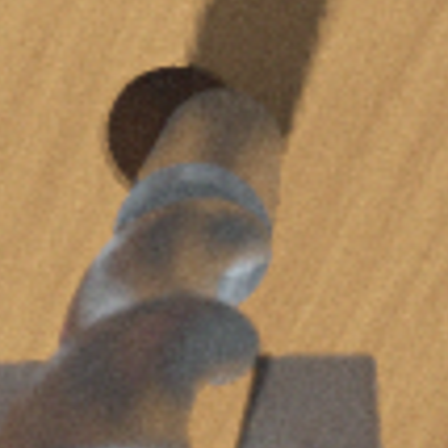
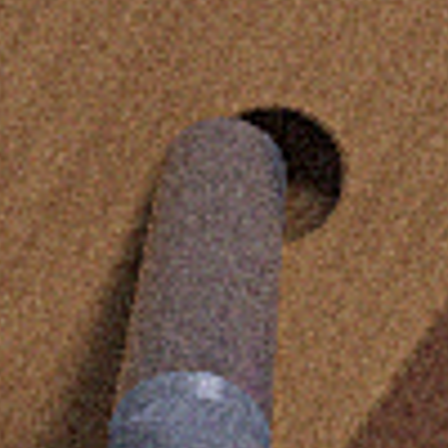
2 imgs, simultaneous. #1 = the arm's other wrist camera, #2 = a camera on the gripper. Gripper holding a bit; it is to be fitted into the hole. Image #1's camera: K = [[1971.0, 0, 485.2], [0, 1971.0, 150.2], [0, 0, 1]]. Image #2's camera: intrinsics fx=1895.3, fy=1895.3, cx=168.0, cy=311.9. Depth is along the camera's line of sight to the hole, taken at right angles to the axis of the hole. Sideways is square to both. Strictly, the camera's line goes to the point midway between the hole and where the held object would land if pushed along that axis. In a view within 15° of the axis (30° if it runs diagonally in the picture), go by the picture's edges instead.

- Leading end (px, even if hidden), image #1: [222, 147]
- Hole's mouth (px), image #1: [175, 135]
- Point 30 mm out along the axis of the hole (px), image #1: [125, 226]
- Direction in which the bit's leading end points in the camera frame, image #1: [-0.08, -0.15, 0.99]
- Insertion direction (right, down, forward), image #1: [-0.01, -0.26, 0.97]
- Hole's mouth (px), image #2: [271, 180]
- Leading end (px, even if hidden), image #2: [223, 170]
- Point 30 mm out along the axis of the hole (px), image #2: [290, 304]
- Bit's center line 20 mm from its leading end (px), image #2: [211, 270]
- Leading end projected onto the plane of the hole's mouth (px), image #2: [223, 167]
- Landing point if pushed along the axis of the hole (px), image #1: [223, 145]

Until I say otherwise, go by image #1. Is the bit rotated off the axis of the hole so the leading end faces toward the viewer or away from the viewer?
Away

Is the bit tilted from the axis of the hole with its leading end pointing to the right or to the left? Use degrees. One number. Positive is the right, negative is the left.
-1

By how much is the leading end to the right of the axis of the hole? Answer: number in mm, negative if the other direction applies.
5

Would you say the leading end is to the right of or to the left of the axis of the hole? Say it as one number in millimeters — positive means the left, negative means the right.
-5

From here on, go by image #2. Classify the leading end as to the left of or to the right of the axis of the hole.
Left

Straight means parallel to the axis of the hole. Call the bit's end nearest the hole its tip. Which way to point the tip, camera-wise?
Away from the camera.
